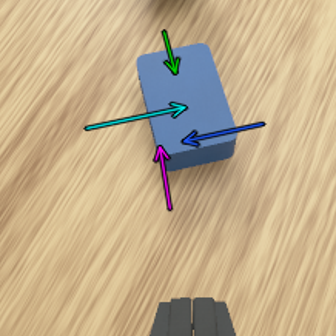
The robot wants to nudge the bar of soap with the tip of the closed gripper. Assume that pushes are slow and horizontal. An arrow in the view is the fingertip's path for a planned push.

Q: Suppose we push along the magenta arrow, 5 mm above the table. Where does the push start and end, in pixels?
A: From [170, 208] to [159, 147]

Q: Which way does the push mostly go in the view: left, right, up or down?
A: up

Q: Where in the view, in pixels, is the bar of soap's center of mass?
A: [185, 106]

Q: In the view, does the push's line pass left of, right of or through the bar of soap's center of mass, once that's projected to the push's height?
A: Left of it

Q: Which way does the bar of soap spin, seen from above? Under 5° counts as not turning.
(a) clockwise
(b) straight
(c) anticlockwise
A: a
